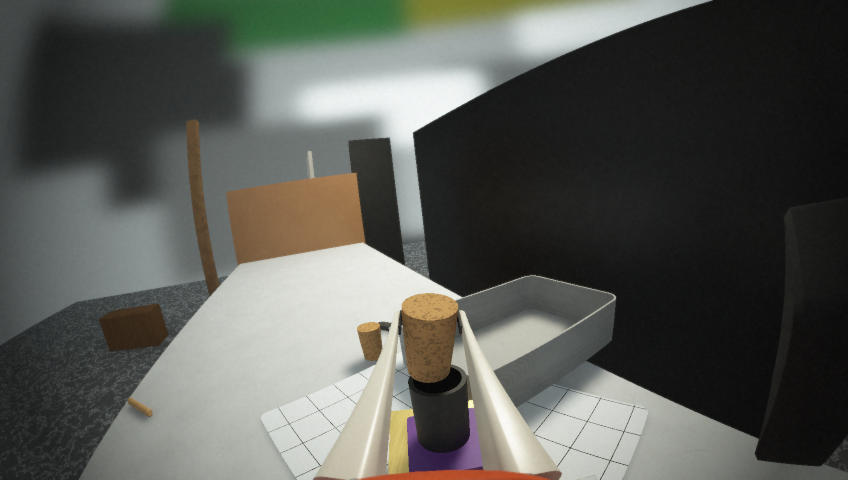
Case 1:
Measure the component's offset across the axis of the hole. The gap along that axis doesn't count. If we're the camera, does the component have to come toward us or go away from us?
toward us
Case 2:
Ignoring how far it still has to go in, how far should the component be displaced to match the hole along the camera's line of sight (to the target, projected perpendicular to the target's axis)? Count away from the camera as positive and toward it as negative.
-4.4 mm
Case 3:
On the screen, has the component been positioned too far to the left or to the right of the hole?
It has been positioned too far to the left.
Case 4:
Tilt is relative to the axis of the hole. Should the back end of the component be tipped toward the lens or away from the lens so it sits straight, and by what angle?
Away from the lens, 7.7°
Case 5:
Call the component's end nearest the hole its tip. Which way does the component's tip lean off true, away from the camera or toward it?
Away
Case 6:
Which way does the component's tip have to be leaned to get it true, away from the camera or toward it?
Toward
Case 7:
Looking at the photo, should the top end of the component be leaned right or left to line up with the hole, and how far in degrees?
Left, 6.2°
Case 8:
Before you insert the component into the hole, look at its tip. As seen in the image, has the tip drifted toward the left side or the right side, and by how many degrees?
The left side, 6.2 degrees
